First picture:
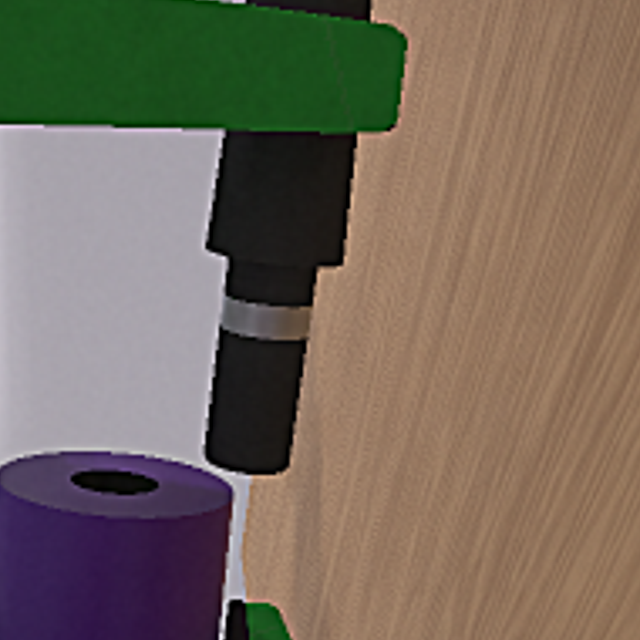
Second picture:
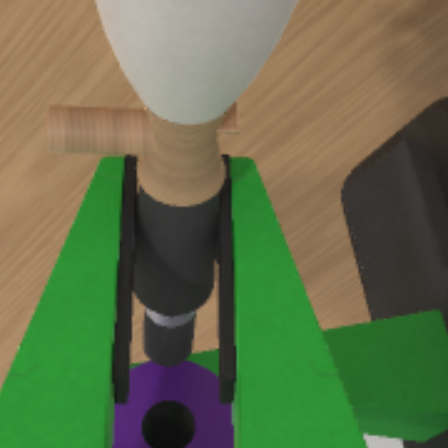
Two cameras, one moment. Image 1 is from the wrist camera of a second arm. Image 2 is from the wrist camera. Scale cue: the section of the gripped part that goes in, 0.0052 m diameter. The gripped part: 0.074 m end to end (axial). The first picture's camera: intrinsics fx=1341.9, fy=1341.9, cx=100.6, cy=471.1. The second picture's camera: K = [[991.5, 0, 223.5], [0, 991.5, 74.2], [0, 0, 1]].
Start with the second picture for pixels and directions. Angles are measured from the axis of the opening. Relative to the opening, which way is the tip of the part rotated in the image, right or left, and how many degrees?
Left, 2 degrees

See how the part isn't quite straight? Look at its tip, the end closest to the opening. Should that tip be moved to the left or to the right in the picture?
Right

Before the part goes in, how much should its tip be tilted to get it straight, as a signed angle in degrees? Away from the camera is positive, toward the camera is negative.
+2°

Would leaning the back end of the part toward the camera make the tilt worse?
No

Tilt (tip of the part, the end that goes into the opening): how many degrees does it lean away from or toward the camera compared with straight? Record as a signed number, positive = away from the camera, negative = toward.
-2°

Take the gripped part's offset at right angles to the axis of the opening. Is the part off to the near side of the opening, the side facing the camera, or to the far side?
far

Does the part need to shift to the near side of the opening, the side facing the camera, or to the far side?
near

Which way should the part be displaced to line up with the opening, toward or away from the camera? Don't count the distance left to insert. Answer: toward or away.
toward
